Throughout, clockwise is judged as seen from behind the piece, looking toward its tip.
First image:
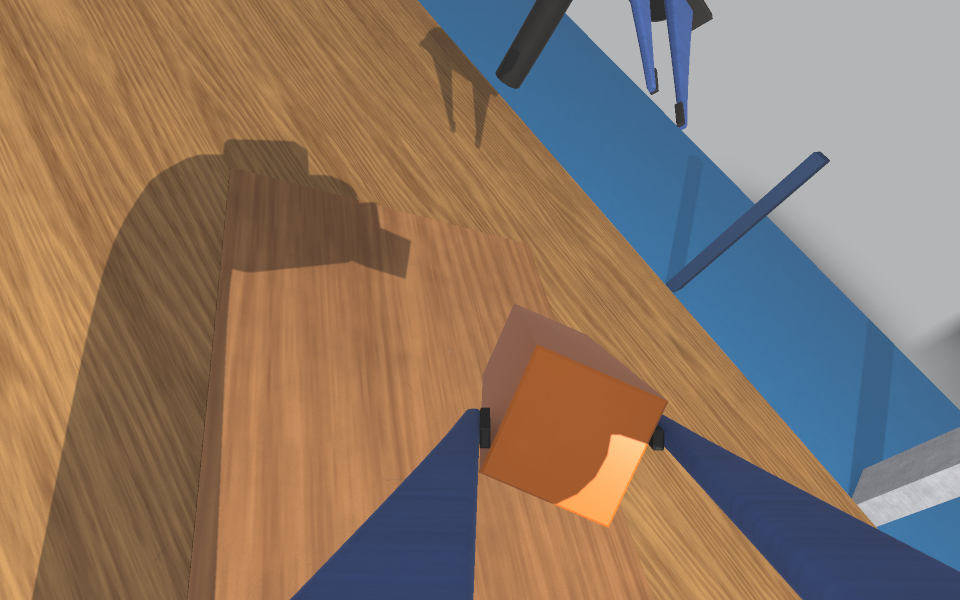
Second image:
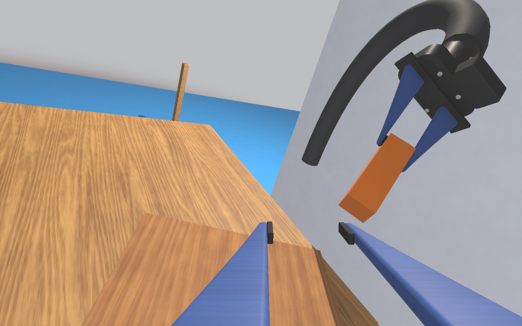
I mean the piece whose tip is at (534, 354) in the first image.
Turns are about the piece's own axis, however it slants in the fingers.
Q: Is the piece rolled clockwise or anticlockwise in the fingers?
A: Clockwise
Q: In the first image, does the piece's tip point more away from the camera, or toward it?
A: Away
